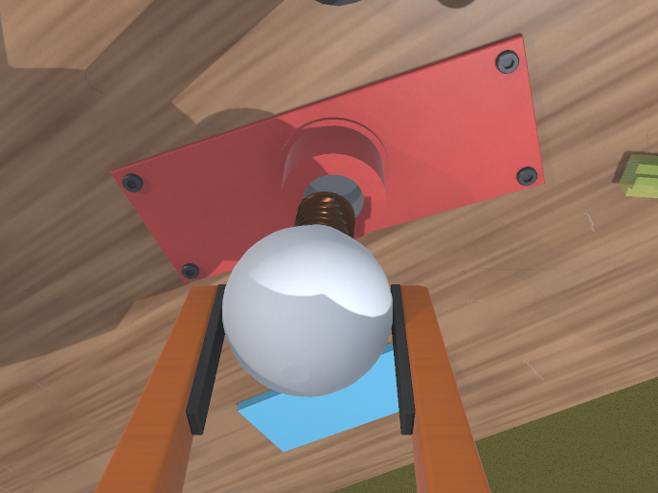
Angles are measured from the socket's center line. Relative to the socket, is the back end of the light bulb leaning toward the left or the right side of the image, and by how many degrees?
Toward the left side, 5 degrees
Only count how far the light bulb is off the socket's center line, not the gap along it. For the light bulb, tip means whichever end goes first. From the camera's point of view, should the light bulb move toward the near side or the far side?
Toward the far side.
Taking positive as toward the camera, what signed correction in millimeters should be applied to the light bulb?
-1 mm
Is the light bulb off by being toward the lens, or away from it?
Toward the lens, 1 mm.
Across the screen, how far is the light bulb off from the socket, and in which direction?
2 mm to the left
